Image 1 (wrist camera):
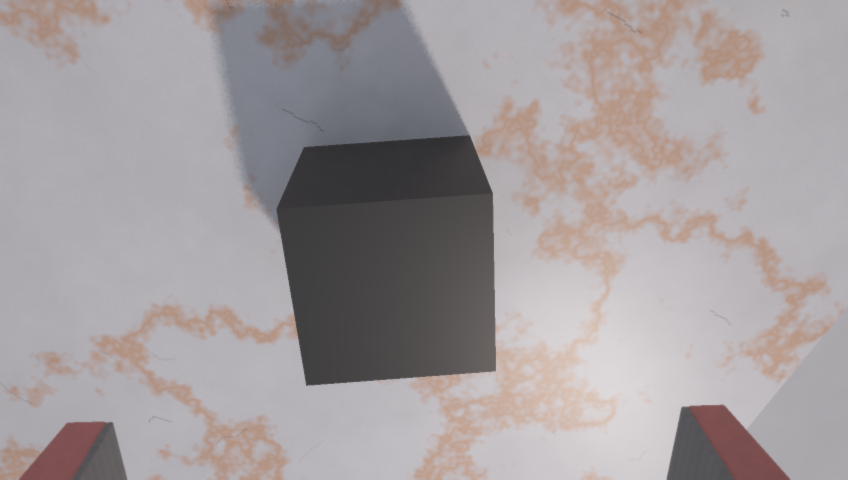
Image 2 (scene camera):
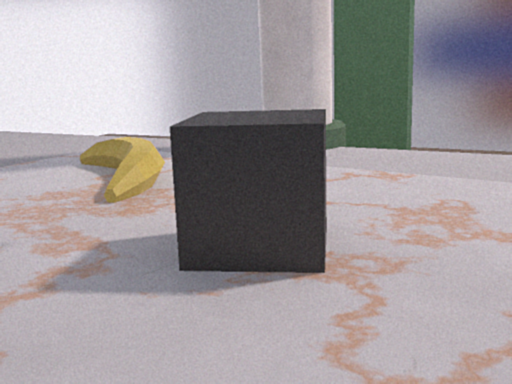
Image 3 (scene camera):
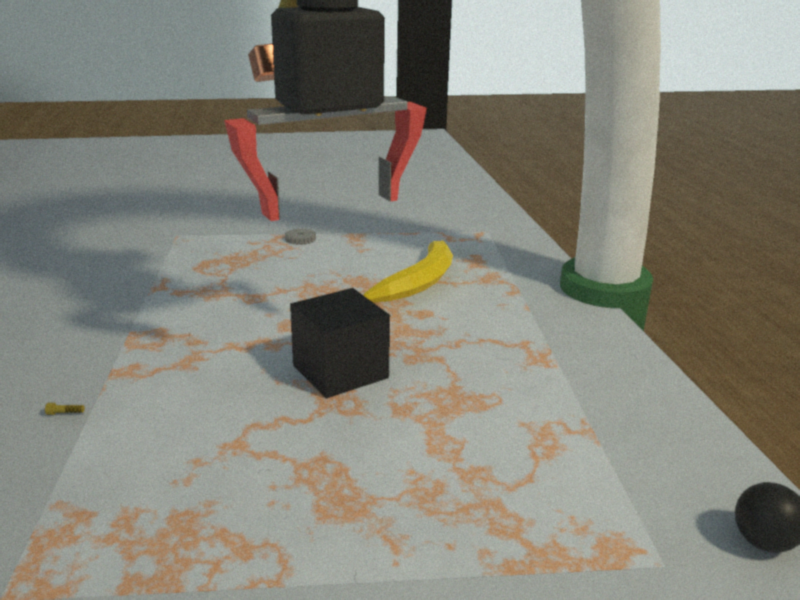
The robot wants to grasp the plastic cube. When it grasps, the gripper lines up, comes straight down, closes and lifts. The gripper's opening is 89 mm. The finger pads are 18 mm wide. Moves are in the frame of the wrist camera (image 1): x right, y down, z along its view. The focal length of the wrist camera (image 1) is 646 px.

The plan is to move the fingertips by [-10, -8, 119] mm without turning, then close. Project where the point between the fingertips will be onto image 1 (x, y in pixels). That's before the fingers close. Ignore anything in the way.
[385, 320]

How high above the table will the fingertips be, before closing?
24 mm

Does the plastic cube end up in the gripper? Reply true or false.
true

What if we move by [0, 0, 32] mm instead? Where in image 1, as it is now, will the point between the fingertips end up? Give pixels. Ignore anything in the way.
[407, 406]

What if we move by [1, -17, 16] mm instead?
[410, 338]
